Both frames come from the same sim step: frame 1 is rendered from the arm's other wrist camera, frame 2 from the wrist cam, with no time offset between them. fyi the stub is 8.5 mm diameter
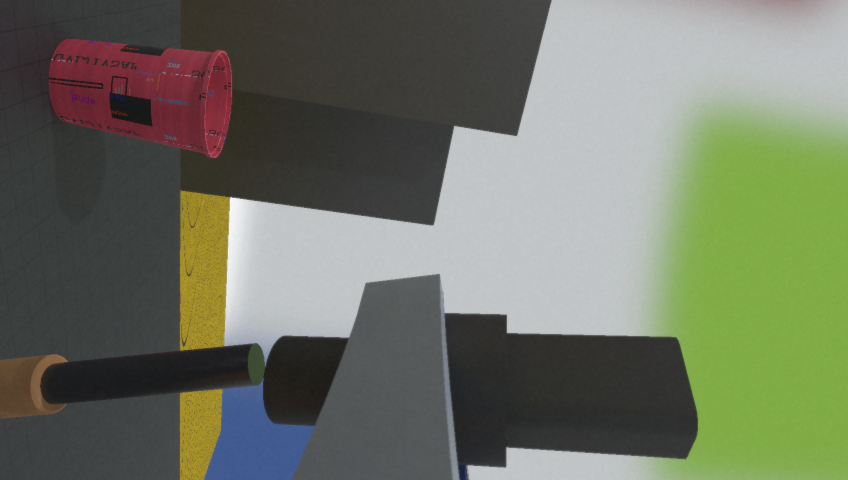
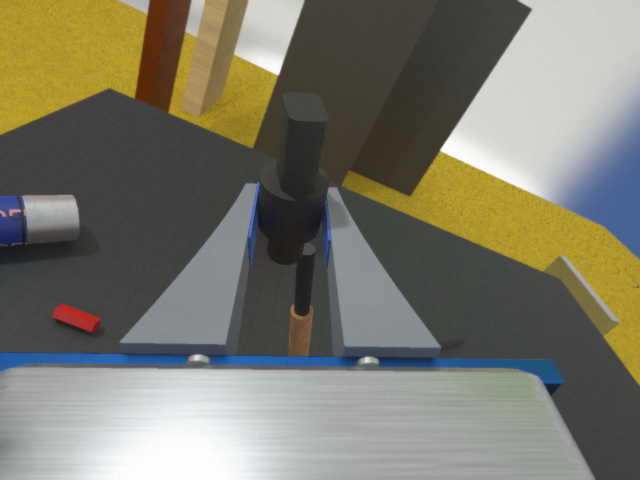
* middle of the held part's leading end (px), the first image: (280, 378)
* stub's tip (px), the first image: (256, 364)
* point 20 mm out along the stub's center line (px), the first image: (353, 354)
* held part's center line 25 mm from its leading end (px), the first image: (426, 385)
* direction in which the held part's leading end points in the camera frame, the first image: [-0.99, -0.01, 0.15]
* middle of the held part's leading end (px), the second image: (285, 251)
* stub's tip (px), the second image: (306, 248)
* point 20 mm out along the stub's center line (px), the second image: (309, 214)
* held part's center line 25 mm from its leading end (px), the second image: (291, 206)
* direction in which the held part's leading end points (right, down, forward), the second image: [-0.15, 0.69, 0.70]
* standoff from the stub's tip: 11 mm
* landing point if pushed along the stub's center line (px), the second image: (284, 271)
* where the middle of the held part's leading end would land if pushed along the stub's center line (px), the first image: (216, 384)
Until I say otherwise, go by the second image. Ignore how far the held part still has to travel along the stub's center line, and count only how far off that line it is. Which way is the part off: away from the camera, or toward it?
toward
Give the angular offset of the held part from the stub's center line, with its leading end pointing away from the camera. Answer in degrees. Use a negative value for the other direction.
6
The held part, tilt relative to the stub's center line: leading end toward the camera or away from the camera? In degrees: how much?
6 degrees away
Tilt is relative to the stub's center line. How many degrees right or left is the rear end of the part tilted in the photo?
4° right.
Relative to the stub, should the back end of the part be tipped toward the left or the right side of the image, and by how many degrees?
Toward the left side, 4 degrees
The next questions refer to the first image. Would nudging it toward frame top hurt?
No
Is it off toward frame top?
No
